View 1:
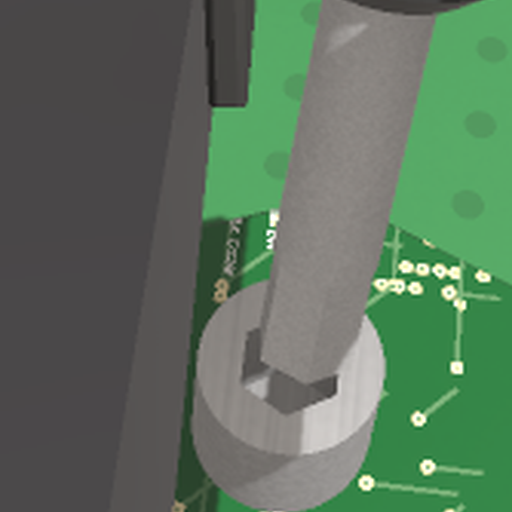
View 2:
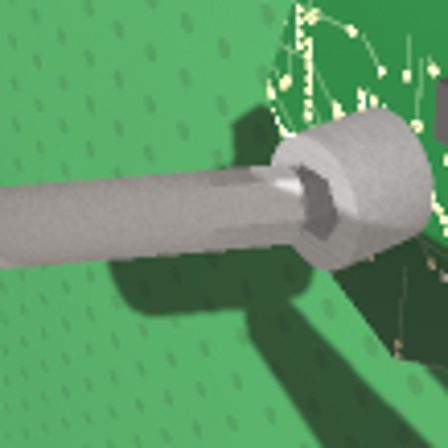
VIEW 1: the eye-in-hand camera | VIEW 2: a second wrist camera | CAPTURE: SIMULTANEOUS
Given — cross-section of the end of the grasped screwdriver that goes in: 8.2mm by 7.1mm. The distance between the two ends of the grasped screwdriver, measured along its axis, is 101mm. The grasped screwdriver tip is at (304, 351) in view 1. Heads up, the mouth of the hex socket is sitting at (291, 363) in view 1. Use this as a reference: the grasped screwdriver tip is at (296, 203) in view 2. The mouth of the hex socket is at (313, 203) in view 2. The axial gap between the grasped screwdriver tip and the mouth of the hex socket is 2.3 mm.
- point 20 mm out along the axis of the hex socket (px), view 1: (312, 234)
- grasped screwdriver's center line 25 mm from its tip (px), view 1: (361, 88)
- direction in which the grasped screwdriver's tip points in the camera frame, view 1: [-0.18, 0.89, 0.41]
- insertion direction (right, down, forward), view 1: [-0.10, 0.69, 0.72]
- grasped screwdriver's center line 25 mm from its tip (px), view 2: (62, 223)
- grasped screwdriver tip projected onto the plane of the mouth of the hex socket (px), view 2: (313, 196)
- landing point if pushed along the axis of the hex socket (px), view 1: (301, 364)

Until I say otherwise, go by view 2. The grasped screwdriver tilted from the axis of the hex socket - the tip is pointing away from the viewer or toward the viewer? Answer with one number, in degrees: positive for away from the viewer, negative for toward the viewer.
-15

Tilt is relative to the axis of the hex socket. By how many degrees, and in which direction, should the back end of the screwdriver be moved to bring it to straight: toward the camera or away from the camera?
15°, toward the camera

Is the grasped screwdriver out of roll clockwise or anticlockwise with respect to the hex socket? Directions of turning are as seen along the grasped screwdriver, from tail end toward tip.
anticlockwise

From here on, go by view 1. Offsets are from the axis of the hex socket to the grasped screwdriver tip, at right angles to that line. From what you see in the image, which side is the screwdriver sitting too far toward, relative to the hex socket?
The right

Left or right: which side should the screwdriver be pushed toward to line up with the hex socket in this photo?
left
